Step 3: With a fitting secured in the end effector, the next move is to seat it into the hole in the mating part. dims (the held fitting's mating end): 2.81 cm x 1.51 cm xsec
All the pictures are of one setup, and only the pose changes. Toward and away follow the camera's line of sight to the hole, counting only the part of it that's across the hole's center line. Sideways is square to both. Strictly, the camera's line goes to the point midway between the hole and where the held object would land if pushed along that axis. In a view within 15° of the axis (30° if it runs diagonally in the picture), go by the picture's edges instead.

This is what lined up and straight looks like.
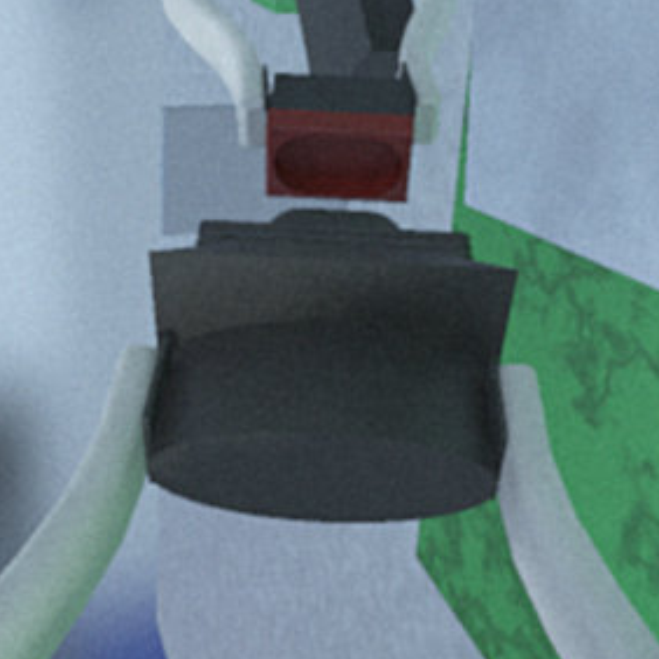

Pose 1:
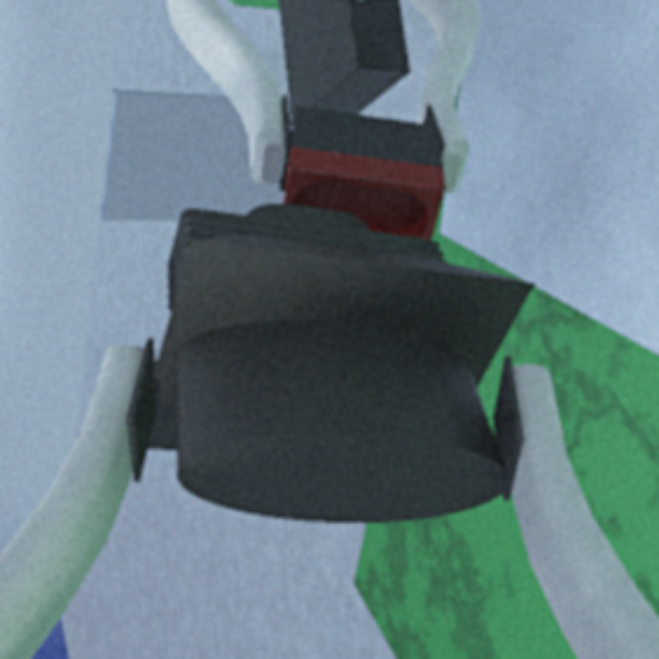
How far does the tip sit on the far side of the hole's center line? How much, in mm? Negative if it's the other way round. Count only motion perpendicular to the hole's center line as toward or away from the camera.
-1.0
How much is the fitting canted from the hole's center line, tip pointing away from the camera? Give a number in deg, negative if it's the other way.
-1
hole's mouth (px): [360, 215]
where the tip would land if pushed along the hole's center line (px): [304, 208]

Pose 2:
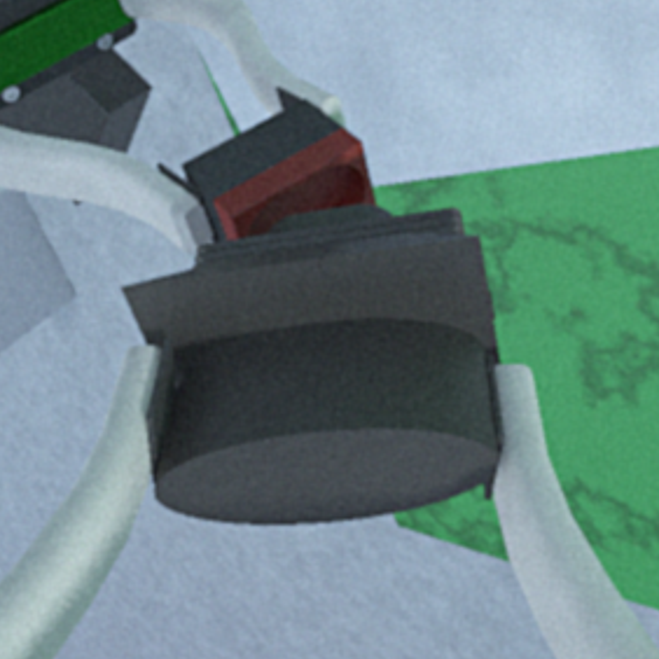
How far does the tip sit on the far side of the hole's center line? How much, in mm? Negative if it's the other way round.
-0.1
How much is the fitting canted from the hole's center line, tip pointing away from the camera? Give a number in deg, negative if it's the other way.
+18
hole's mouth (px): [308, 213]
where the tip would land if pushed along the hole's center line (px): [308, 213]

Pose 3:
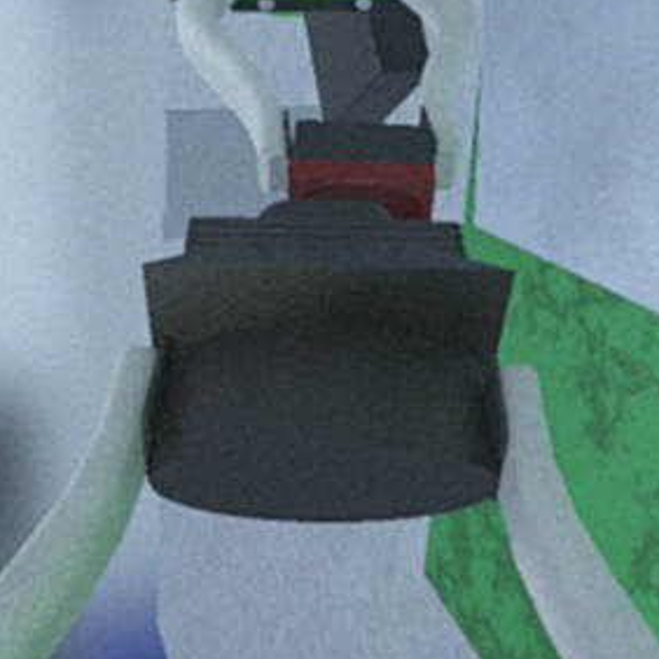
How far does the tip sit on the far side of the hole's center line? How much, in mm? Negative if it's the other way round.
-12.5
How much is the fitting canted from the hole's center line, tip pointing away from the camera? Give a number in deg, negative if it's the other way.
-4
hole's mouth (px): [360, 215]
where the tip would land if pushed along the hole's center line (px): [328, 169]

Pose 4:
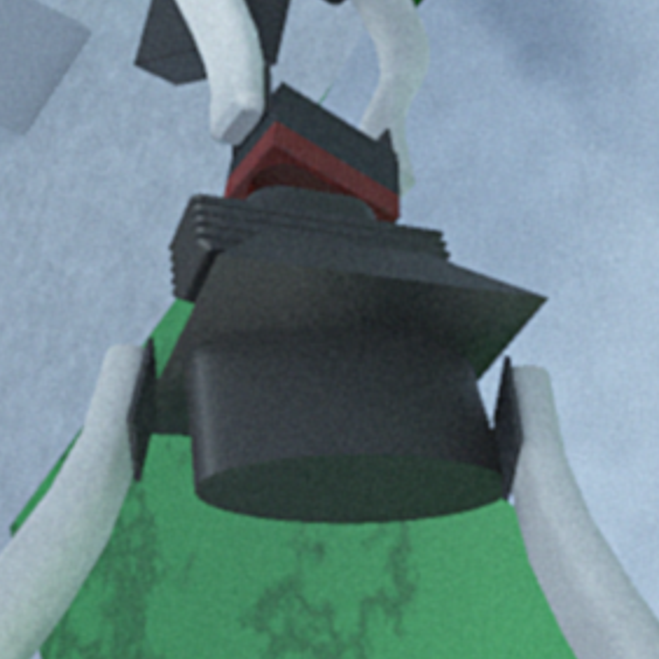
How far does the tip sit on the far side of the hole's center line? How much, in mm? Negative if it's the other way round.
-6.1
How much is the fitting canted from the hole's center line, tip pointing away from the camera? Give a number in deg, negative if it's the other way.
-9
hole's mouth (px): [311, 210]
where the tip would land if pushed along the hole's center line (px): [308, 187]

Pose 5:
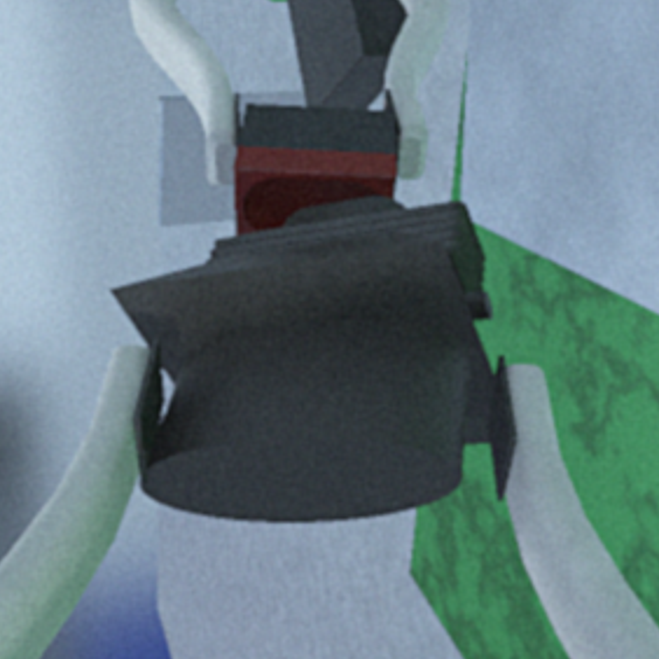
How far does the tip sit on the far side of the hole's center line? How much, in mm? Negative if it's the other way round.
+0.5
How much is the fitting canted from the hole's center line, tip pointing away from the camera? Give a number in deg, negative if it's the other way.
-3
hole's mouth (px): [313, 210]
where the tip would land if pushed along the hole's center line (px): [351, 214]

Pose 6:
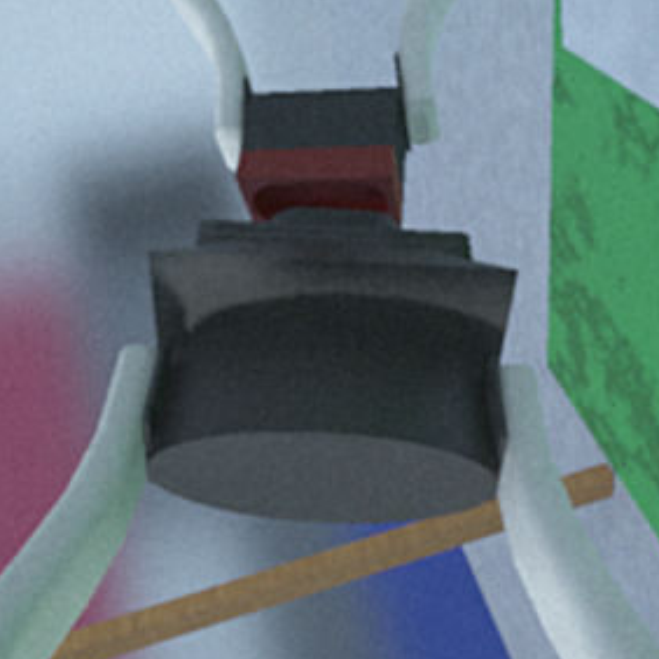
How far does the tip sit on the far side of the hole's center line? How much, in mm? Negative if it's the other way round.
-2.3
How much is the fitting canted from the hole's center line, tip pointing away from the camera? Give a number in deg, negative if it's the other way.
+17
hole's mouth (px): [319, 205]
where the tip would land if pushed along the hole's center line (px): [338, 201]

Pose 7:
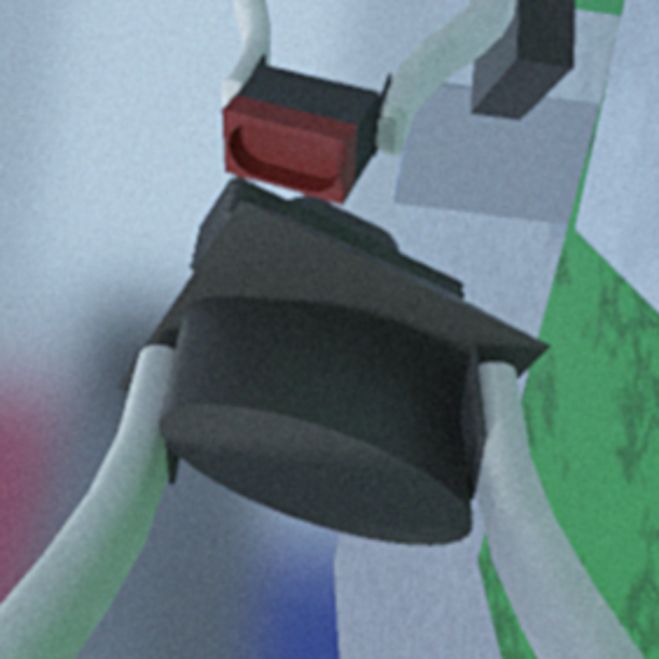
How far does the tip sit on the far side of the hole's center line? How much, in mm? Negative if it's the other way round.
-21.1
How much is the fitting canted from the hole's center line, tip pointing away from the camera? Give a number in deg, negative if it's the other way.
+11
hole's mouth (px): [281, 158]
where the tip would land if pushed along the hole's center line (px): [387, 148]
